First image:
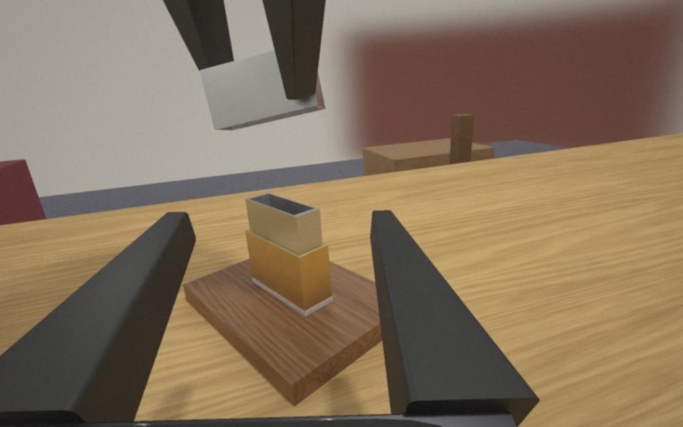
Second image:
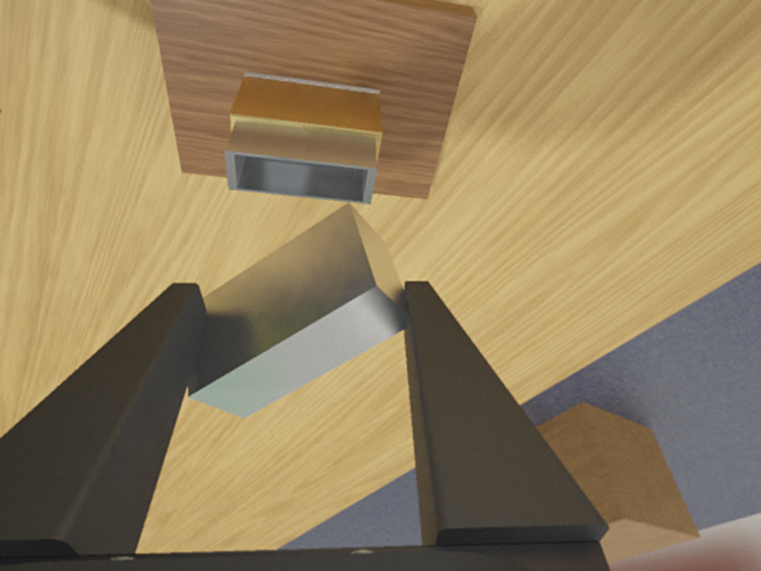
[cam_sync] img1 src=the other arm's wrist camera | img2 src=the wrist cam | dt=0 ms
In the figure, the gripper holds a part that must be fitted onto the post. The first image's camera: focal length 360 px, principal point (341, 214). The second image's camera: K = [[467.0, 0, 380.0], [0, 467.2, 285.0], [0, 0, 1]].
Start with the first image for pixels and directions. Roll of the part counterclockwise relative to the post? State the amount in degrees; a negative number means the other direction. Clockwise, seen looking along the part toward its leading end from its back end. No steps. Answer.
39

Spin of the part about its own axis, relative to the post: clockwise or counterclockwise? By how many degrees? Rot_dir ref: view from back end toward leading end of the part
Counterclockwise, 39°

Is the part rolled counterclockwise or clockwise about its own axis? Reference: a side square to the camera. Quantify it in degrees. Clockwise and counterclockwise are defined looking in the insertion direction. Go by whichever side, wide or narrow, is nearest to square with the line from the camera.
Clockwise, 18°

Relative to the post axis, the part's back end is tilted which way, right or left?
Left

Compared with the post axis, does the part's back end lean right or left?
Left

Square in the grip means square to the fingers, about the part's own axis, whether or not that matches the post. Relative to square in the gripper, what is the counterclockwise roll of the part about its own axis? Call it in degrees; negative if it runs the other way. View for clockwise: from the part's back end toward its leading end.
31

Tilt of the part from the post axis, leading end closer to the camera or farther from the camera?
Closer

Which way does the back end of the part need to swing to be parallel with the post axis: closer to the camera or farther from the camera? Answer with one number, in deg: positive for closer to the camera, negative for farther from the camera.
11

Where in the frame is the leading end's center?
(271, 119)

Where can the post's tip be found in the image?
(280, 203)

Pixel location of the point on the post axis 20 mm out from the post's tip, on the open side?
(276, 171)

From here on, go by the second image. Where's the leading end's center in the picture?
(287, 273)

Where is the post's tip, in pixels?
(301, 179)

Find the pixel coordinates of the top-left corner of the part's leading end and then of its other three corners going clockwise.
(189, 305), (348, 201), (385, 242), (238, 333)

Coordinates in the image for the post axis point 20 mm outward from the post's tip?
(296, 211)

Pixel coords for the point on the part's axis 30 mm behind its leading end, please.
(301, 354)

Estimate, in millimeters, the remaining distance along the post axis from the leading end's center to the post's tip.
50.0 mm

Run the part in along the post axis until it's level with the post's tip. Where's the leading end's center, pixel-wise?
(301, 180)

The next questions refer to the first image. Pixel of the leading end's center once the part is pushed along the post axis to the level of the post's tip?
(281, 203)
